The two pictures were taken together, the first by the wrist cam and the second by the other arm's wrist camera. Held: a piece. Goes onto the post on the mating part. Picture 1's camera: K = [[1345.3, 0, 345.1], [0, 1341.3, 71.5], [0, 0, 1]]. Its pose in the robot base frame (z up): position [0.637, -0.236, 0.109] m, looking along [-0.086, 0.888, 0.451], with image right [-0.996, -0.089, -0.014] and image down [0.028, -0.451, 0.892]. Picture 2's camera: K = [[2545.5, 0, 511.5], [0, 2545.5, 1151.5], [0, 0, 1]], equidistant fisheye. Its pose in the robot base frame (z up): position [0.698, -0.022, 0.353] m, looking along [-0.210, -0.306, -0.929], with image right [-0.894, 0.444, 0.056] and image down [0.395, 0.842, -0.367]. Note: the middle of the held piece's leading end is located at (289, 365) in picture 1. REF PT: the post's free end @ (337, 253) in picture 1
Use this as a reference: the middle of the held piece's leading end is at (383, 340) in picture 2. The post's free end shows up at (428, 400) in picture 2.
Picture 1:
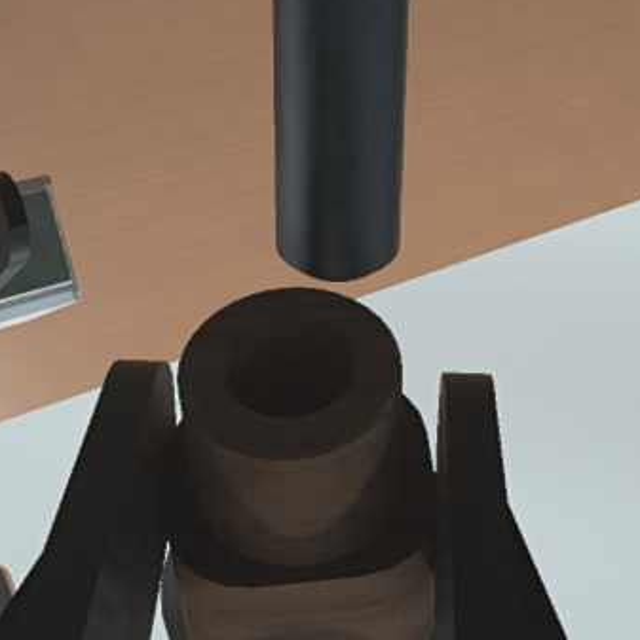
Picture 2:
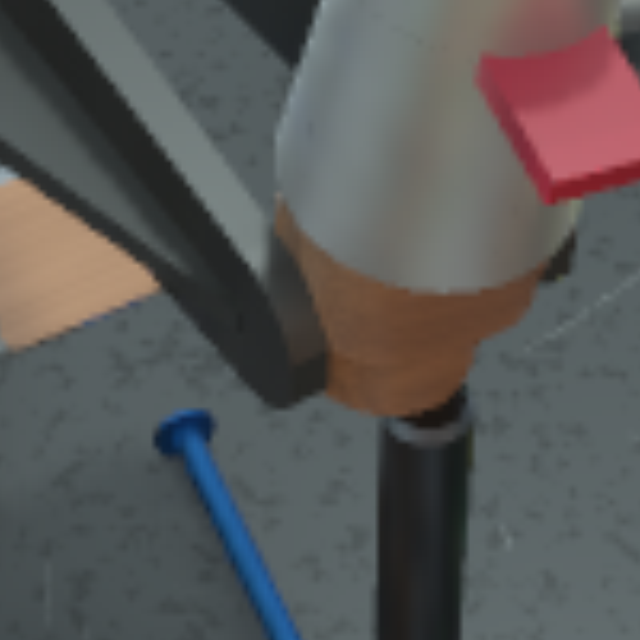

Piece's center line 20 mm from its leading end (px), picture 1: (304, 528)
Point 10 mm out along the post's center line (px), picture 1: (336, 362)
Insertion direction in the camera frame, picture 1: [0.01, -0.89, -0.45]
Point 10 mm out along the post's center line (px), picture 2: (431, 332)
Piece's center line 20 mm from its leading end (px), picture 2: (416, 213)
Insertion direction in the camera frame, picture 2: [-0.06, 0.37, 0.93]
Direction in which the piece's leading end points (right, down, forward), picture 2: [-0.19, 0.26, 0.95]
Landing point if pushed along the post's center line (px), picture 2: (381, 395)
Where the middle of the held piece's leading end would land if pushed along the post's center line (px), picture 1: (288, 274)
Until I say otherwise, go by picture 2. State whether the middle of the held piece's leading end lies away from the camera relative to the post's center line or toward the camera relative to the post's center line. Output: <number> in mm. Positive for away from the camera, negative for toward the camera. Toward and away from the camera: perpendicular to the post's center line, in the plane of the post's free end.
0.4
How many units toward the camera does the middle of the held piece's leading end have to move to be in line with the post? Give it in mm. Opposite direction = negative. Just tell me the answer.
0.4
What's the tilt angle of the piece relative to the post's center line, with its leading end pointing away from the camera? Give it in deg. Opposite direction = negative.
6
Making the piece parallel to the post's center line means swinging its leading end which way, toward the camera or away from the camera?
Toward
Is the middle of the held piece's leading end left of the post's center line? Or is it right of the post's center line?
Left
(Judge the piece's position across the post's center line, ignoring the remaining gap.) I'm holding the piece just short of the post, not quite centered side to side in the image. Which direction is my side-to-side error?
Leftward.
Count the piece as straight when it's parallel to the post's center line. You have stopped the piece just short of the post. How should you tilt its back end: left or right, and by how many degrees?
Left, 7°
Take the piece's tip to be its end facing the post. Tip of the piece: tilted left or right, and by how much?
Left by 7°
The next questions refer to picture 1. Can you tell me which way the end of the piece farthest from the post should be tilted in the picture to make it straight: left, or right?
Left
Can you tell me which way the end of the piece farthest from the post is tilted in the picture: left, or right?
Right
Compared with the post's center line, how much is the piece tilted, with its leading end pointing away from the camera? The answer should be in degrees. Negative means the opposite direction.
-9
